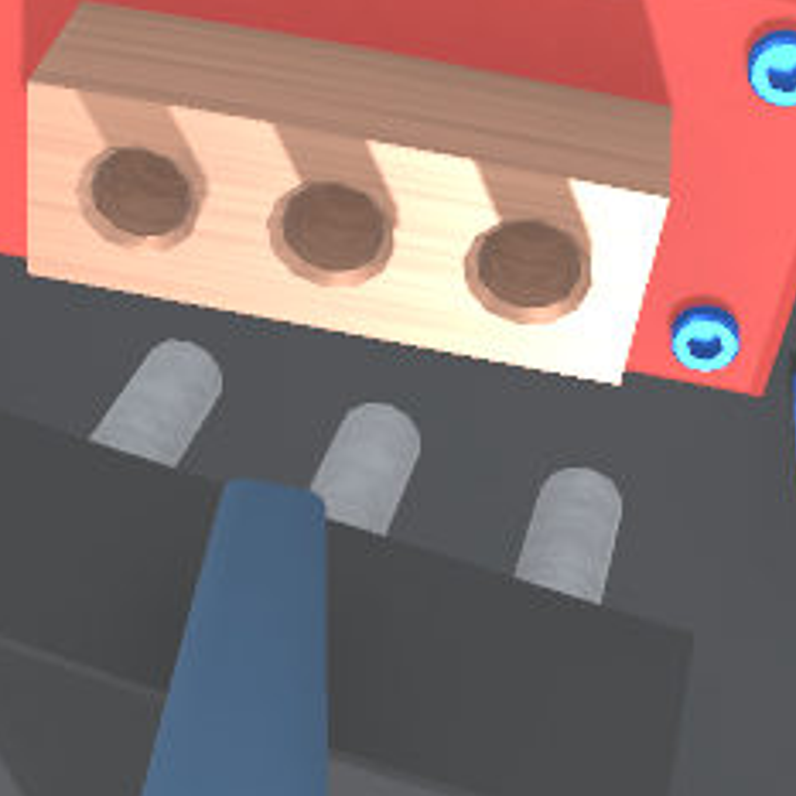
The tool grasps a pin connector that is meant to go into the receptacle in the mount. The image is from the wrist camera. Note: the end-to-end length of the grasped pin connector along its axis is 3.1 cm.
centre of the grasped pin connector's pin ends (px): (380,438)
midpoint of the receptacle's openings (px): (330,235)
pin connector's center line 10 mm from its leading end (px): (333,540)
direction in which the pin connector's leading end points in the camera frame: [0.18, -0.55, 0.82]
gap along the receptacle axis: 11 mm
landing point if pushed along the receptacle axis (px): (406,326)
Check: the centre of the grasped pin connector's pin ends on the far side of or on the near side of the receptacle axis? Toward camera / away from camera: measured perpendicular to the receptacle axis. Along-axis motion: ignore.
far side
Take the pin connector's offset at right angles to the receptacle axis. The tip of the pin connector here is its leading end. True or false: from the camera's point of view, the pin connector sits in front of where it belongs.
False
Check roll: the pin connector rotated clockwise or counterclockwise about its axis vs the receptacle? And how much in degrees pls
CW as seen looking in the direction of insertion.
clockwise, 3.5°
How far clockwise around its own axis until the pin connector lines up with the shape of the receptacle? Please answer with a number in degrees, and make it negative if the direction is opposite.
-3.5
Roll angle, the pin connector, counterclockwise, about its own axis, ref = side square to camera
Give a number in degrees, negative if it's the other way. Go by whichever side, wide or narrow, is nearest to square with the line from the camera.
8.8
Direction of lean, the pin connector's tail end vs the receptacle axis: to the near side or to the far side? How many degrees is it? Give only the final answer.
near side, 5.8°
